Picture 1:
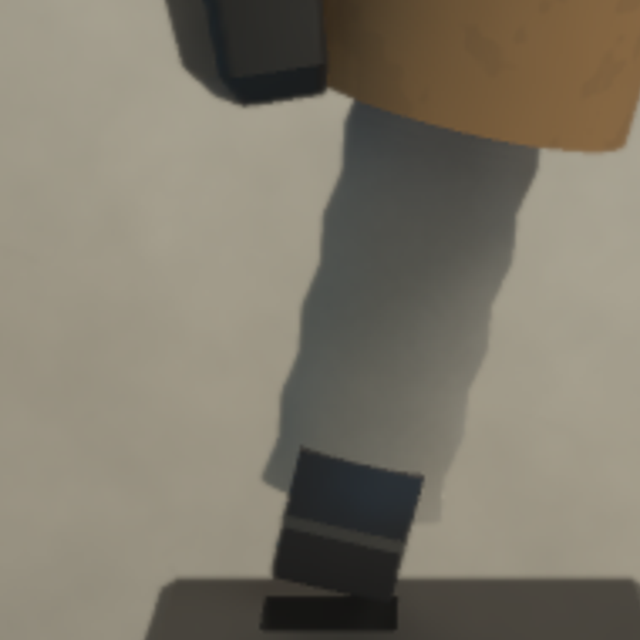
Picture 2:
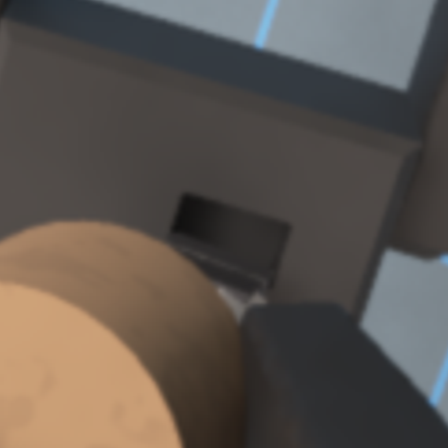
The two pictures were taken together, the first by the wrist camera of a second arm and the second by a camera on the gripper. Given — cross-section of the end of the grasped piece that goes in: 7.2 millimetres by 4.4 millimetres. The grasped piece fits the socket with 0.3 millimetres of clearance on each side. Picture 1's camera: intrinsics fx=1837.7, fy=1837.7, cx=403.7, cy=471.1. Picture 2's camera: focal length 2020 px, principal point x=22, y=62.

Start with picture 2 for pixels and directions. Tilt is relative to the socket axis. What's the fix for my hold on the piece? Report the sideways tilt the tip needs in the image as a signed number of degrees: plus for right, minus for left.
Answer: -13°
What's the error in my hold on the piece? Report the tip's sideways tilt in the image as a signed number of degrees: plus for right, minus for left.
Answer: 13°
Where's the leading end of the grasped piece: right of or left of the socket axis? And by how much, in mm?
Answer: Left, 0.6 mm
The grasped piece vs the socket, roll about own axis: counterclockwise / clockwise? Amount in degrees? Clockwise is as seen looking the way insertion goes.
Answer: 0°
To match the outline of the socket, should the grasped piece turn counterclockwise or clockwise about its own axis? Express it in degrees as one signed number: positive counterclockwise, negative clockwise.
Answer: 0
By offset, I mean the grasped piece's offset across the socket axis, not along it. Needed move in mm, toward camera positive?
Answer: 2.3 mm
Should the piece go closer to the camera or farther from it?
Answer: Closer
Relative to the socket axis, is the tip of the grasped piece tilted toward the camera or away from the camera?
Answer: Away
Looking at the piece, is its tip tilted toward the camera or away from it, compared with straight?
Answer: away
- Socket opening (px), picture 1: x=330, y=613
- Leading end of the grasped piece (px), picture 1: x=331, y=575
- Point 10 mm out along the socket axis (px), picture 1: x=327, y=448
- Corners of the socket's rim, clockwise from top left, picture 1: x=265, y=595, x=398, y=595, x=398, y=631, x=258, y=631
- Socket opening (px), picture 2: x=227, y=241
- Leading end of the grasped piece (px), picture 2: x=216, y=279
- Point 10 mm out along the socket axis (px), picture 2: x=224, y=289
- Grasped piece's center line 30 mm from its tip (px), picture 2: x=83, y=394
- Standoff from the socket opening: 1.4 mm
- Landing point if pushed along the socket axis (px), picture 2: x=216, y=273
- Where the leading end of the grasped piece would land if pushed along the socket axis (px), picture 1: x=331, y=596
